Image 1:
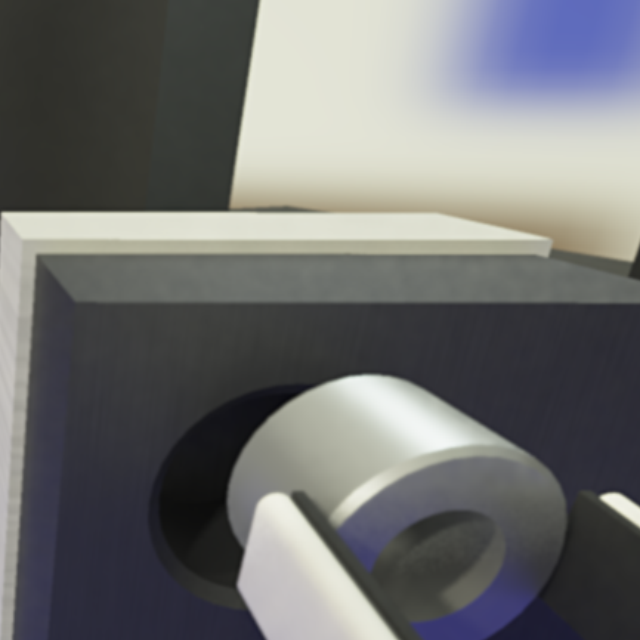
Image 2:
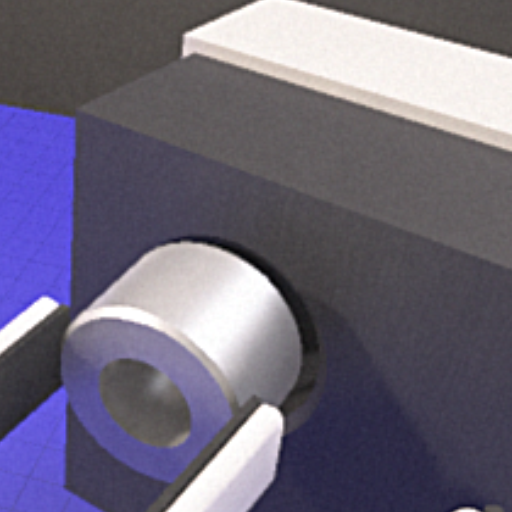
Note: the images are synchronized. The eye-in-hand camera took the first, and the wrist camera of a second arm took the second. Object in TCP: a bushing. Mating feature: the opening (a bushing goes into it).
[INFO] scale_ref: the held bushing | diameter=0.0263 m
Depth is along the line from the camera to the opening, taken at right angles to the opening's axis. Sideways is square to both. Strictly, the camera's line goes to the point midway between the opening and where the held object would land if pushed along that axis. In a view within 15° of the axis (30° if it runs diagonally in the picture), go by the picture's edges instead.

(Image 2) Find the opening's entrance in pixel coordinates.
[221, 342]
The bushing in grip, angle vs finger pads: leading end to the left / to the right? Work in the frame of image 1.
Left
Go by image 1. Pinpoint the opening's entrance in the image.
[276, 503]
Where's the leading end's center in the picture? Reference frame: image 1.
[339, 480]
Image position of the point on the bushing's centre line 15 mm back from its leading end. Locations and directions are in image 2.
[150, 396]
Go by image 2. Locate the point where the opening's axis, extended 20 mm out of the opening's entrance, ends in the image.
[141, 411]
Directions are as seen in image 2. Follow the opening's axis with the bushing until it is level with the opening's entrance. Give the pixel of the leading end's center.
[242, 303]
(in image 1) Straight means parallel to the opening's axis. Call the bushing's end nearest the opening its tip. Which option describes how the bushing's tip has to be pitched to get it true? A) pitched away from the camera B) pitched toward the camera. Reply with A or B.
A
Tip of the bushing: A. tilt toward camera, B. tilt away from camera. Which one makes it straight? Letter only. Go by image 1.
B
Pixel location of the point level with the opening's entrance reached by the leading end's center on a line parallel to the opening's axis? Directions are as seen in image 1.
[304, 449]
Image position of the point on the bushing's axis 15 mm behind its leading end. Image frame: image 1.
[425, 558]
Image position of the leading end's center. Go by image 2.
[208, 332]
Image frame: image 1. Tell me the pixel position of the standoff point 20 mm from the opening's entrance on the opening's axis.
[357, 594]
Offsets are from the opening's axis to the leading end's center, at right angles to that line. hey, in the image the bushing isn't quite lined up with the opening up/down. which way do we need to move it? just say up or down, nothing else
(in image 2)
down
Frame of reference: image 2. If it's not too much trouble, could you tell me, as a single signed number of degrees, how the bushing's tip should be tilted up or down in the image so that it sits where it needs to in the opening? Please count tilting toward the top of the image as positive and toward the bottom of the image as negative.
-5.6°
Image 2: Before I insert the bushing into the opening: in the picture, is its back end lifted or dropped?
Dropped
